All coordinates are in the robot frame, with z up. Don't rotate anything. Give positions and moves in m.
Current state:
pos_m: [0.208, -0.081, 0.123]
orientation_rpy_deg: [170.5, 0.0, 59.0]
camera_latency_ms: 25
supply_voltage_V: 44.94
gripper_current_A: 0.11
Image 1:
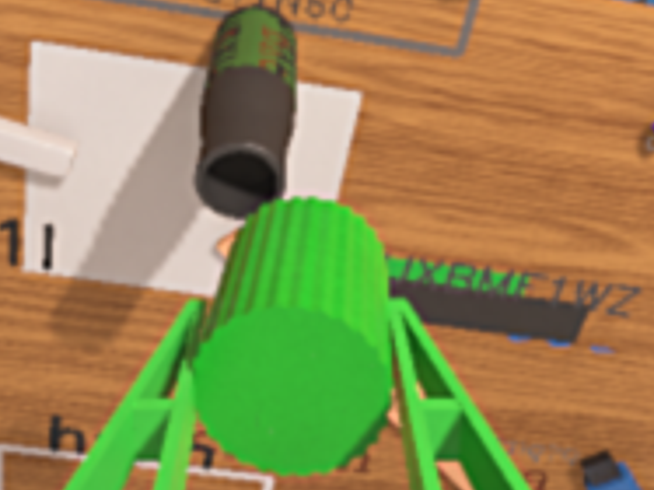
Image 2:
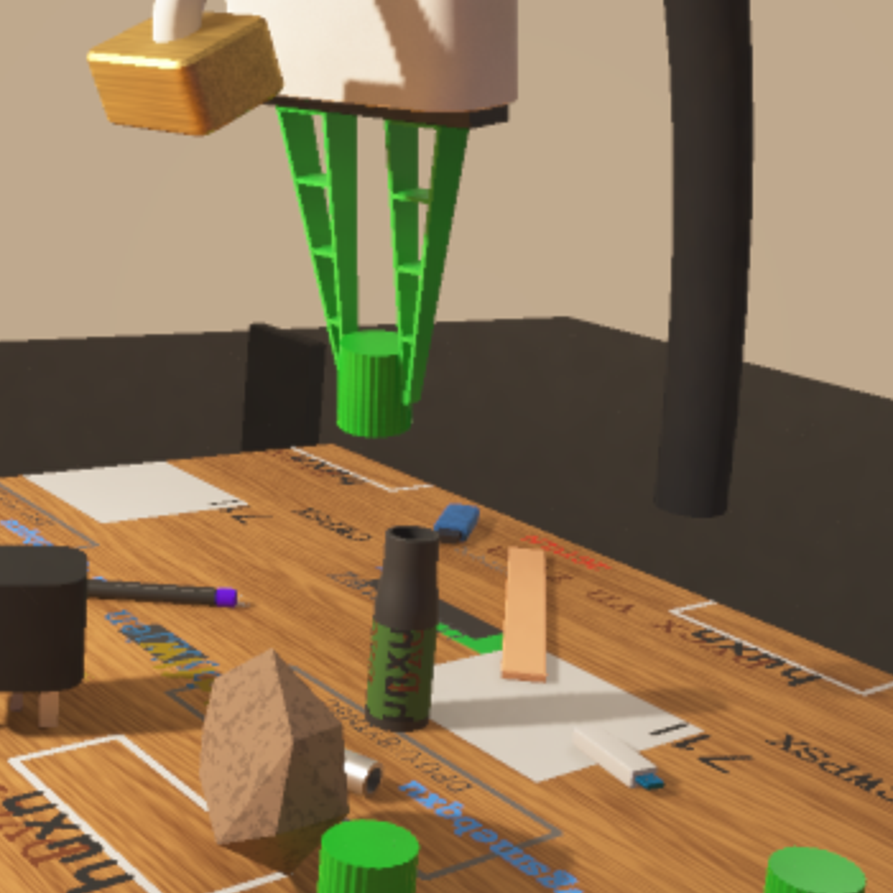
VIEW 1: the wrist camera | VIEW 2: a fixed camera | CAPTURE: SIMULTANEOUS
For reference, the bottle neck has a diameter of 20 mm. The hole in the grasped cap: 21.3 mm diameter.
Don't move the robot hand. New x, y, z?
[0.208, -0.081, 0.123]
